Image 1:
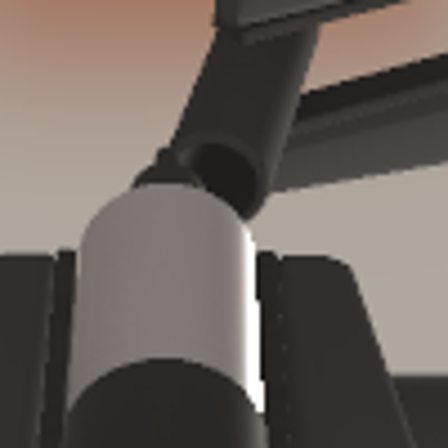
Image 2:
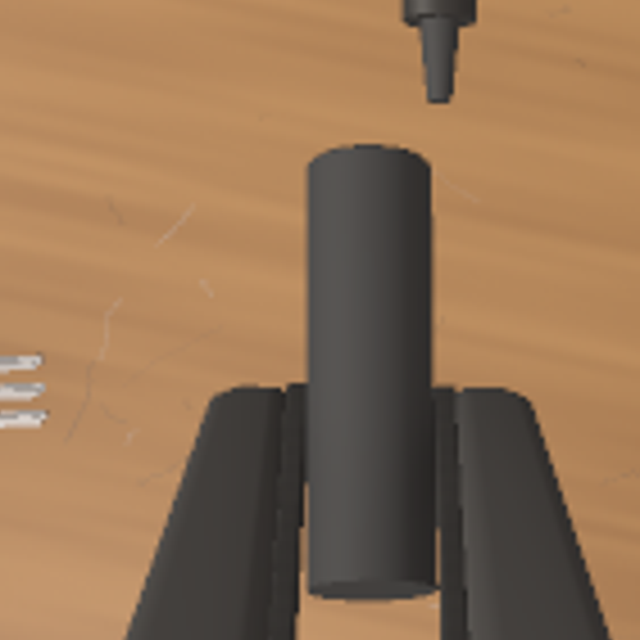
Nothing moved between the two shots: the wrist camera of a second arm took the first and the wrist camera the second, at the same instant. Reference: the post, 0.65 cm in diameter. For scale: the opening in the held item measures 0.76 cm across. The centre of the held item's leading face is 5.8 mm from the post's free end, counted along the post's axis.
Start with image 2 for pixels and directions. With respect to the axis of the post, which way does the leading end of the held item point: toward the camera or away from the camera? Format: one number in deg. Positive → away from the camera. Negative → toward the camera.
11
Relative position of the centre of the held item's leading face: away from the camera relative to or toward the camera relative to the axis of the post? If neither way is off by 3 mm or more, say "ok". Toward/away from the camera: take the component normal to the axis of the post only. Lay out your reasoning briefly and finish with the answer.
Image 2: leading end at (369, 165), post at (439, 101)
Image 1: leading end at (213, 182), post at (167, 156)
Let g be the gap along the axis, d the offset away from image 2's camera, and s the offset to the right in image 2
s ≈ -5.4 mm
In image 2 it looks 4.9 mm out along the axis: 0.98 g + 0.19 d = 4.9
In image 1 it looks 4.0 mm across the axis (right is positive): -1.0 d + 0.04 s = 4.0
Solving: g = 5.8 mm, d = -4.2 mm
Answer: toward
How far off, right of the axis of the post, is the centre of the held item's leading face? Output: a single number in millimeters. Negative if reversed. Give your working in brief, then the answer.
Leading end at (369, 165), post at (439, 101)
Gap along the axis ≈ 5.8 mm
Pushed straight on, it lands at (369, 90)
Its miss has a component of 70.1 px left
Scale that way ≈ 12.98 px/mm
Offset = 70.1 / 12.98 = 5.4 mm
Answer: -5.4
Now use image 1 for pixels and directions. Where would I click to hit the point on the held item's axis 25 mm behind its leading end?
(260, 57)
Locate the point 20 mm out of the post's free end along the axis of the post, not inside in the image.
(168, 50)
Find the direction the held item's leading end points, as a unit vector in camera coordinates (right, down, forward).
[-0.19, 0.48, -0.86]
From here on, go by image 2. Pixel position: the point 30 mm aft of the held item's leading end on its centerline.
(371, 552)
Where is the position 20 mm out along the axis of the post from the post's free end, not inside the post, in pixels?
(439, 354)
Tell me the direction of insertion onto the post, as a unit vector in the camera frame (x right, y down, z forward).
[0.00, -1.00, 0.07]
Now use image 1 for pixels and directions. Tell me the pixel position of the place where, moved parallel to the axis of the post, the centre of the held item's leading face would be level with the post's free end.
(214, 216)
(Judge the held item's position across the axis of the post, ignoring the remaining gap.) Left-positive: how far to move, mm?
3.9 mm
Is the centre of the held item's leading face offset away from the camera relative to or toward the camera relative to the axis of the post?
away
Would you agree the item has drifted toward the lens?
No
